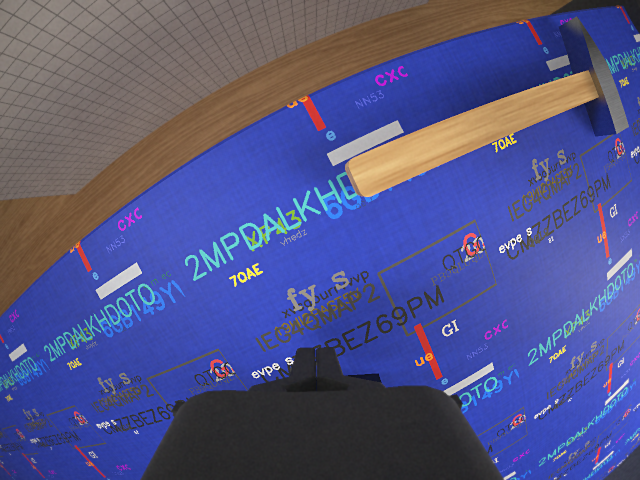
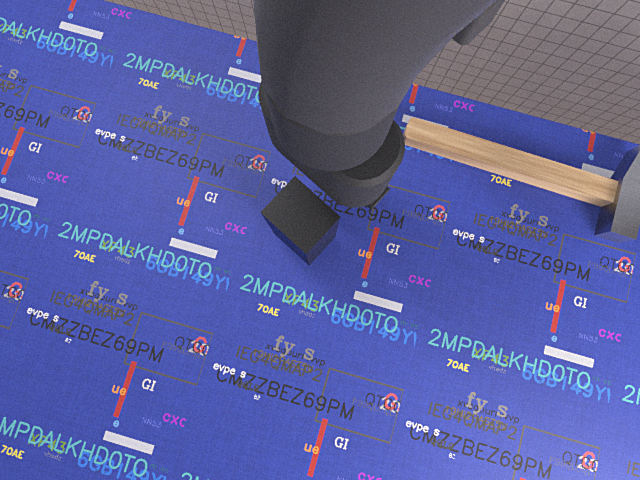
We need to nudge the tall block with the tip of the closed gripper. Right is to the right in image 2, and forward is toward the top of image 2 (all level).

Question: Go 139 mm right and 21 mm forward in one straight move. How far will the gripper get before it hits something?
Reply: All the way
